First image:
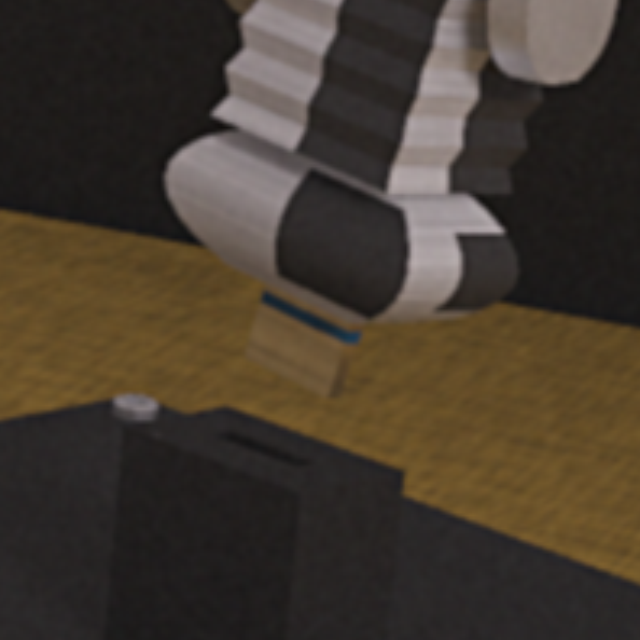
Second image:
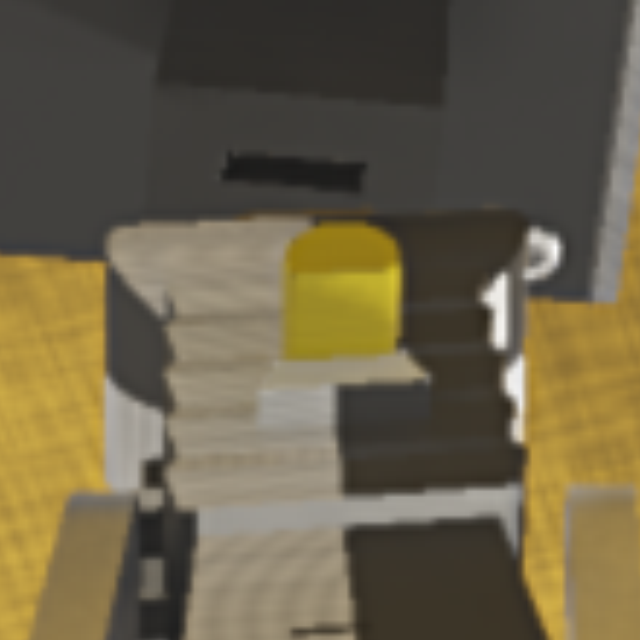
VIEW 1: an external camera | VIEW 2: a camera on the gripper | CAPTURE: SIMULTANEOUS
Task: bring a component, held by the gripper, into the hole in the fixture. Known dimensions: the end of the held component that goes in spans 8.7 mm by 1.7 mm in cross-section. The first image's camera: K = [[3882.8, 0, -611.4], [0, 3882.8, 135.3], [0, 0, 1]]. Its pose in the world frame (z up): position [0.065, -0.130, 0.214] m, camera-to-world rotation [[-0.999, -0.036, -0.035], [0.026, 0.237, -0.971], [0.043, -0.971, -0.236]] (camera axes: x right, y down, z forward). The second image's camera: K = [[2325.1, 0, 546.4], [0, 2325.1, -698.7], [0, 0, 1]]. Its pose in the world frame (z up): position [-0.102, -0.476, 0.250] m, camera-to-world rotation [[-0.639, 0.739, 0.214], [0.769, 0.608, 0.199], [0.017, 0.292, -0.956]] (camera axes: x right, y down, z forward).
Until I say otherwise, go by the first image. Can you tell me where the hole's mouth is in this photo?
(262, 448)
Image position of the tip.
(291, 377)
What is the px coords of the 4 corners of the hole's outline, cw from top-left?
(211, 434), (229, 430), (315, 462), (296, 466)
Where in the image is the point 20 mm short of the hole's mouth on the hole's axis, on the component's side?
(287, 206)
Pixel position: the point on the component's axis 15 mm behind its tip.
(346, 201)
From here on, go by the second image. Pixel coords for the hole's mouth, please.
(292, 173)
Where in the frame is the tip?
(304, 222)
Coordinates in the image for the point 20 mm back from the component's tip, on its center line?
(325, 422)
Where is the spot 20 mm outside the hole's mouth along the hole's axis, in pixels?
(261, 399)
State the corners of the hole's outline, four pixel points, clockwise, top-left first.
(223, 153), (363, 165), (360, 192), (221, 180)
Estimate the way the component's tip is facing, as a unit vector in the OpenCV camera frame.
[-0.16, -0.16, 0.97]
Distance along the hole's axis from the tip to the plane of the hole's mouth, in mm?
6 mm
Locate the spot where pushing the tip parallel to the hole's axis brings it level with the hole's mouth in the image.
(312, 160)
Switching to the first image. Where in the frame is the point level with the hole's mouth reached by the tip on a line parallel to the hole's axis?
(283, 450)
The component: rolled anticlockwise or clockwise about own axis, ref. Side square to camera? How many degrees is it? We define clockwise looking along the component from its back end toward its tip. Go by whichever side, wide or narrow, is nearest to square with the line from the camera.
34° clockwise
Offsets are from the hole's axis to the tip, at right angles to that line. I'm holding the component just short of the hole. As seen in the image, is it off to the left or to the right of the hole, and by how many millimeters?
To the right, 2 mm
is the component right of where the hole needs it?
yes
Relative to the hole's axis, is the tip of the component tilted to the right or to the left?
Left
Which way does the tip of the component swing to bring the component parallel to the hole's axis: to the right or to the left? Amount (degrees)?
11° right
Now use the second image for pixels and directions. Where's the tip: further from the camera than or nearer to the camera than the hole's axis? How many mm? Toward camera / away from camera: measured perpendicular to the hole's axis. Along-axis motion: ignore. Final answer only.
1 mm nearer
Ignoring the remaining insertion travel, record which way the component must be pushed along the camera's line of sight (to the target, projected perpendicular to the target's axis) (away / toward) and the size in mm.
Away, 1 mm
